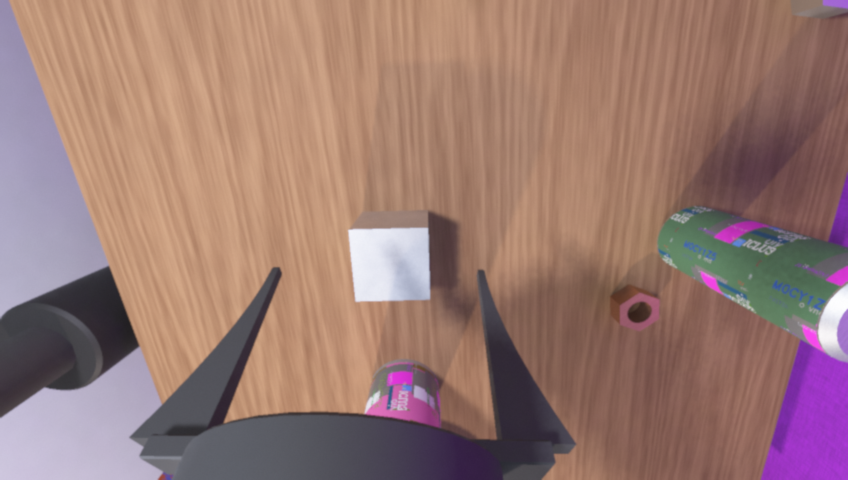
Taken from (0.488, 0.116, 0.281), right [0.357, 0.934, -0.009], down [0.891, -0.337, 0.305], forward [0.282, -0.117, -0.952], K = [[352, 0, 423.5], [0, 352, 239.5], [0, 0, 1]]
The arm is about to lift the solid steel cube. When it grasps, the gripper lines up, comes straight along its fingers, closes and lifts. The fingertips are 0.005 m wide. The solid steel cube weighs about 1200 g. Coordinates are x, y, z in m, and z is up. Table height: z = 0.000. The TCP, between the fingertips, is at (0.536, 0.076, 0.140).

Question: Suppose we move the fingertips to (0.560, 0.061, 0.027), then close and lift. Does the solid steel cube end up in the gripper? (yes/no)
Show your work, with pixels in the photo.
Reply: Open fingertips: (336, 245) and (448, 247)
Their height above the table: 0.027 m
Way in: clear.
The fingers overlap it by 0.031 m from their tips.
Width at the pads: 0.053 m
Once gripped, the pads press on it head-on.
Weight: about 1200 g
Center of mass: (394, 252)
The pads can hold that.
Answer: yes

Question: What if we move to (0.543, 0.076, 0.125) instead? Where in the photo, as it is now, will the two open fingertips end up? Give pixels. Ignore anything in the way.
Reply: (299, 269) and (477, 271)

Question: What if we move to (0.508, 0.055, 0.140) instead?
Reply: (206, 228) and (410, 230)
